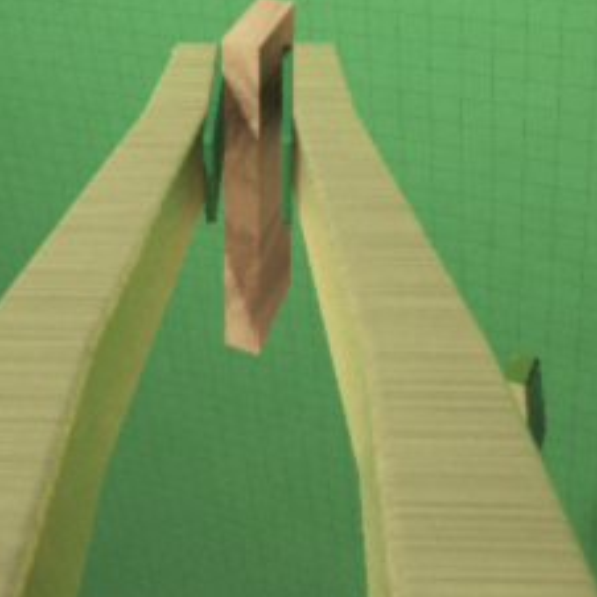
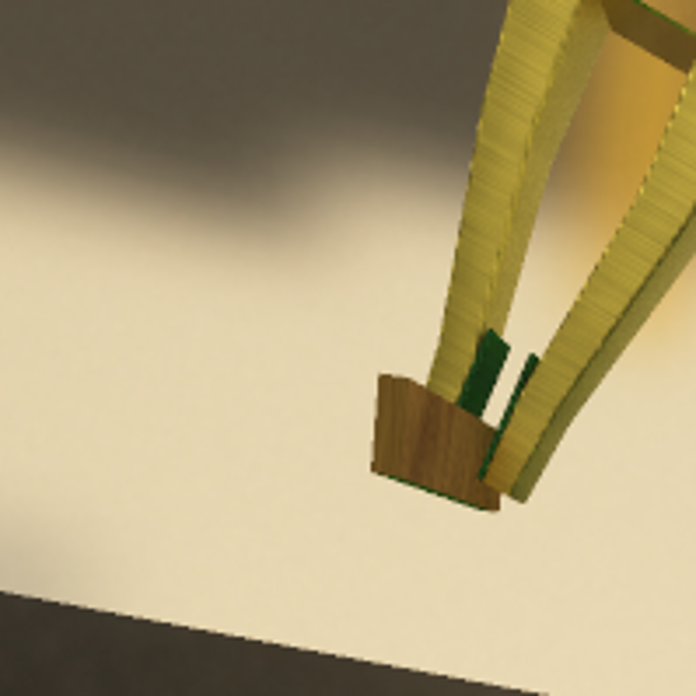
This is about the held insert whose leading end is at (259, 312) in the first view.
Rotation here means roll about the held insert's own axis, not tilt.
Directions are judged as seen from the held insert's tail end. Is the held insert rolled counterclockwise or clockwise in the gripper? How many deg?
18.6 degrees clockwise
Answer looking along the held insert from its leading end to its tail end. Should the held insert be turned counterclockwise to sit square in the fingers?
No
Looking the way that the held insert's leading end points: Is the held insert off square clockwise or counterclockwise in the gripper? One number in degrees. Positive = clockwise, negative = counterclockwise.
+18.6
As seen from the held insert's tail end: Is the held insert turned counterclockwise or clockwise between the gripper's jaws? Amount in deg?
18.6 degrees clockwise
